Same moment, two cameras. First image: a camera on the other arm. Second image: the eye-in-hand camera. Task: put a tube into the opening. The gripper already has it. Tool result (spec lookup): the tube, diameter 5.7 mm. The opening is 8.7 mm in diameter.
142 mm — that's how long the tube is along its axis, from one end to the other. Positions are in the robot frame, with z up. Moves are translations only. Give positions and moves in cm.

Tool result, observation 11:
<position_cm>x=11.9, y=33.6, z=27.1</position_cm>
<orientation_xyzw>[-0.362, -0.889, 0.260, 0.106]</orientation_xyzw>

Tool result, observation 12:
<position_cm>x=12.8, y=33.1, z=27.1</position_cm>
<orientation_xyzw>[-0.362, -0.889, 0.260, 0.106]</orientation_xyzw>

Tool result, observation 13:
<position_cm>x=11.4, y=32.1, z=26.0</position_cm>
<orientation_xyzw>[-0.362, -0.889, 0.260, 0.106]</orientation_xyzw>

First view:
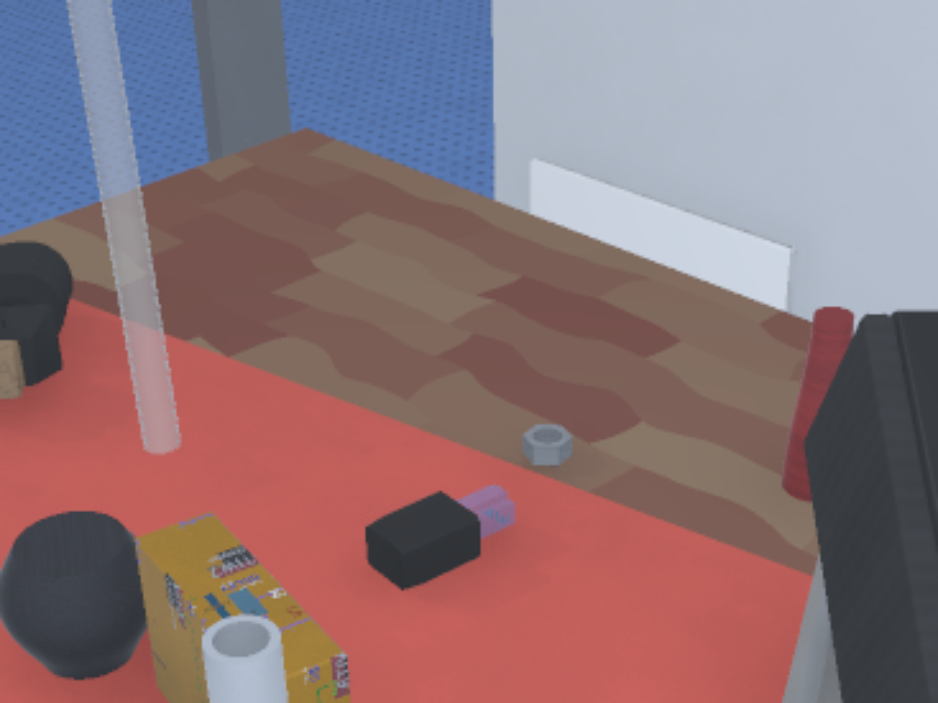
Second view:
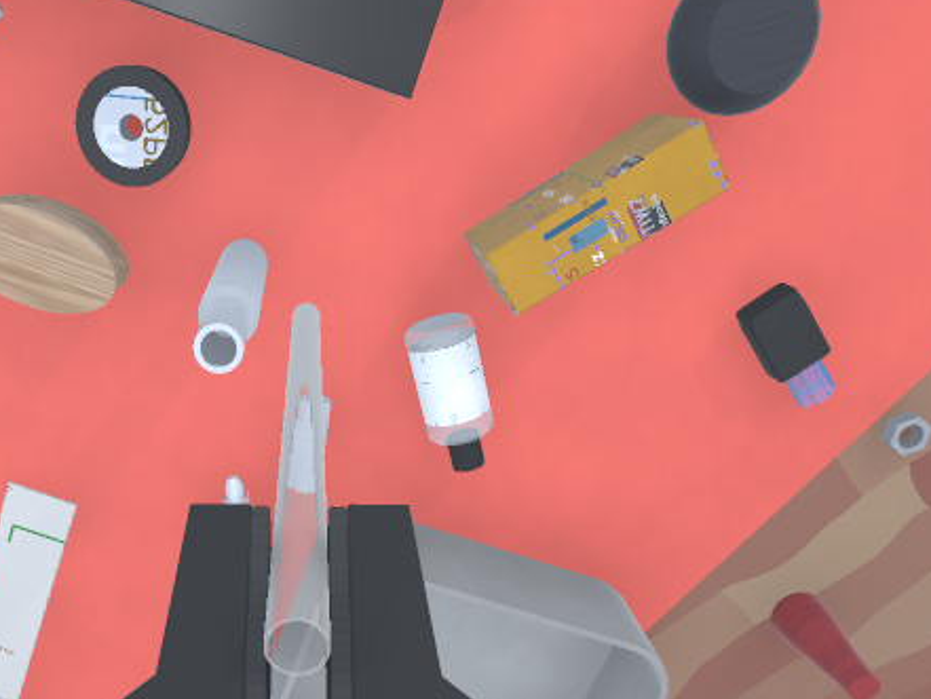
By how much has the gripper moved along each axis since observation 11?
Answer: x=-0.5, y=-1.5, z=-1.1
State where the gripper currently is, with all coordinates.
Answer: x=11.4, y=32.1, z=26.0
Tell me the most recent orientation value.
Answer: [-0.362, -0.889, 0.260, 0.106]
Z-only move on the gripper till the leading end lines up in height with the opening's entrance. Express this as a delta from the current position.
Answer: x=0.0, y=0.0, z=-2.2
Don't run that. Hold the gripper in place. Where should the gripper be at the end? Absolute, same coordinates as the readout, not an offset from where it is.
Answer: x=11.4, y=32.1, z=26.0
